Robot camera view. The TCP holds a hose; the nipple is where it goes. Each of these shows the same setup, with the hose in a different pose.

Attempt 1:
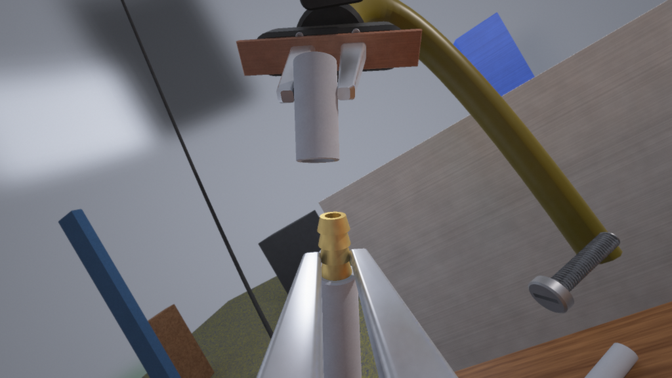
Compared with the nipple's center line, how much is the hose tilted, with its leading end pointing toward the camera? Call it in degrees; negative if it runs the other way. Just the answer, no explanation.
+10.8

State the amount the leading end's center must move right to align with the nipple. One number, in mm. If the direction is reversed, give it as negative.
+4.0

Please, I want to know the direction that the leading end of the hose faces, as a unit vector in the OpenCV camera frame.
[0.03, 1.00, 0.01]

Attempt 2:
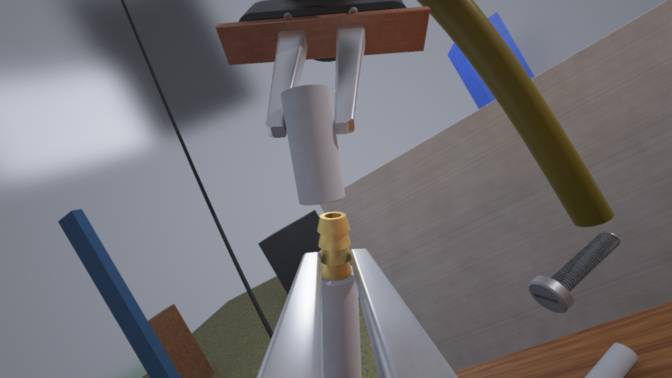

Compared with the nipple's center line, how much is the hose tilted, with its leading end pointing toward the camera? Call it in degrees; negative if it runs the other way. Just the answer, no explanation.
+4.0

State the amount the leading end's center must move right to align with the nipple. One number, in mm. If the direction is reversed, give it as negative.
+3.2

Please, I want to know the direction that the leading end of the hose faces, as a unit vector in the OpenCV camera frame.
[0.15, 0.98, 0.13]

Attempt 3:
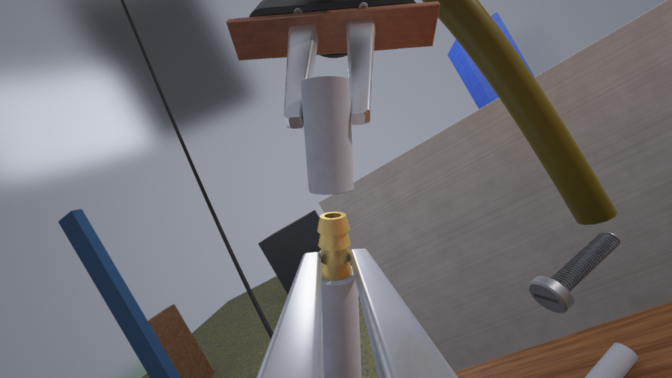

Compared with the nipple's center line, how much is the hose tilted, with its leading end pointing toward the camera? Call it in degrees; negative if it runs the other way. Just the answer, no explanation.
0.0

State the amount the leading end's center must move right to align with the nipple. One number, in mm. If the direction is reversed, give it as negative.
0.0

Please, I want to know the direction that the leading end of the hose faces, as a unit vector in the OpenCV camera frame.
[0.05, 0.98, 0.20]

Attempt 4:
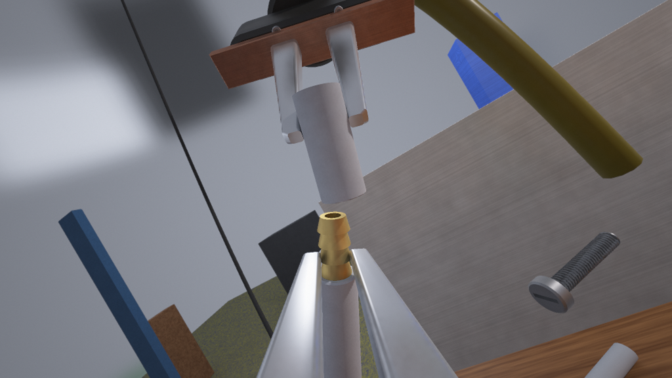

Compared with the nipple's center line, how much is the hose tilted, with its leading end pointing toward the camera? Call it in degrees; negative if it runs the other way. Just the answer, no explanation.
+1.3

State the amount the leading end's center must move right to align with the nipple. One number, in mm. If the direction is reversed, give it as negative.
-4.1

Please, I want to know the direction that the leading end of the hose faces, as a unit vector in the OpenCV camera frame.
[0.26, 0.95, 0.17]

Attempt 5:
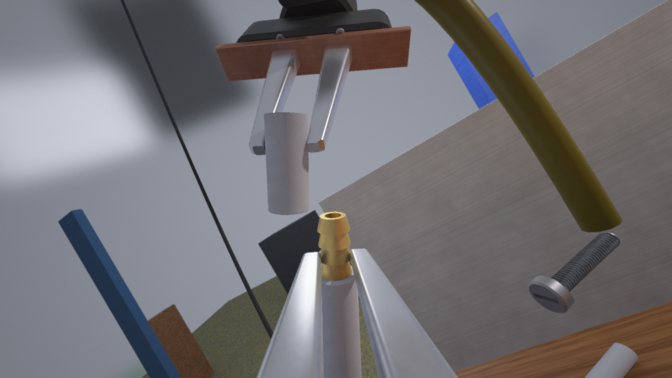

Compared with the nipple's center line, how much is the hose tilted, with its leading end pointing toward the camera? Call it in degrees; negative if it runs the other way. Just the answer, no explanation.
+1.7

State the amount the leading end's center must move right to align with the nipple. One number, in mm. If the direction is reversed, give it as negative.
+15.5

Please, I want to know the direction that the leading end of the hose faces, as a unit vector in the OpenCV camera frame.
[0.00, 0.99, 0.16]

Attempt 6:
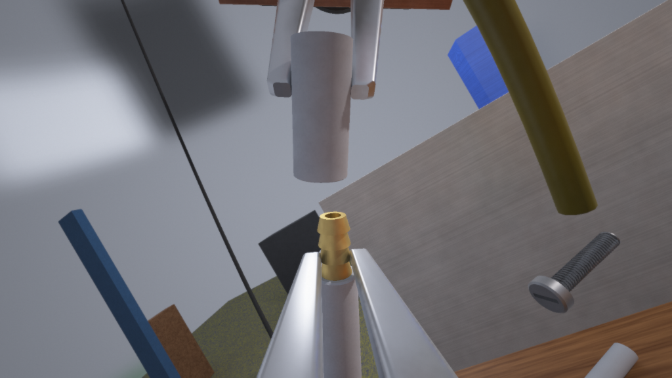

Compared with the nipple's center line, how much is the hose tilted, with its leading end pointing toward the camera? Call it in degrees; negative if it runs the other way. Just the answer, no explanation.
-6.9

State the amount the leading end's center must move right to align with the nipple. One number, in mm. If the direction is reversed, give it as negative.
+3.1

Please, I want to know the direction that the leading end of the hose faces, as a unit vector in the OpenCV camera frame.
[-0.03, 0.95, 0.31]

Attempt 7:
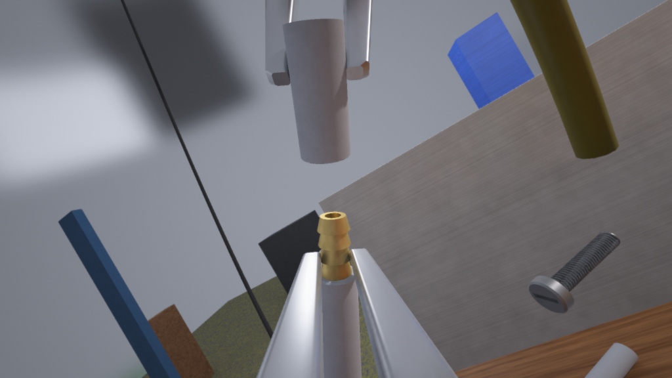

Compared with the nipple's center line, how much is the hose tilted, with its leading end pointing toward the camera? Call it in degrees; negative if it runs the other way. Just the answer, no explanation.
-14.7

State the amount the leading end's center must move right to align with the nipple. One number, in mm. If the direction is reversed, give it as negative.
+1.1

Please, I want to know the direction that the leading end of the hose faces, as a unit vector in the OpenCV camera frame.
[0.07, 0.90, 0.44]

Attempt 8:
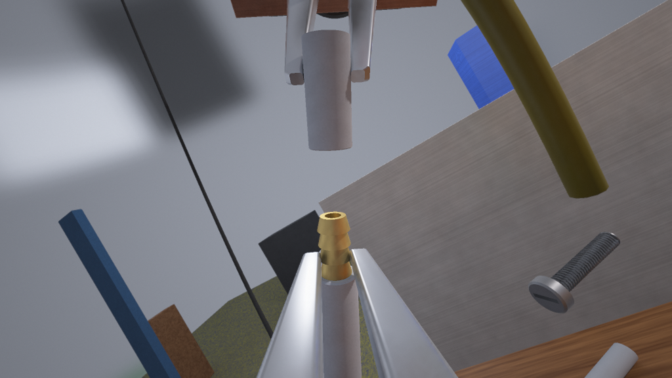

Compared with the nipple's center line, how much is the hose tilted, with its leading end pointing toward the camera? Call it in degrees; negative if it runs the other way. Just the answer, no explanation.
-5.7

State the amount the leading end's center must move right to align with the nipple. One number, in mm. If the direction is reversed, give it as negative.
-0.6

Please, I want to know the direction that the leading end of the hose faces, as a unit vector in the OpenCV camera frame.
[0.04, 0.96, 0.29]
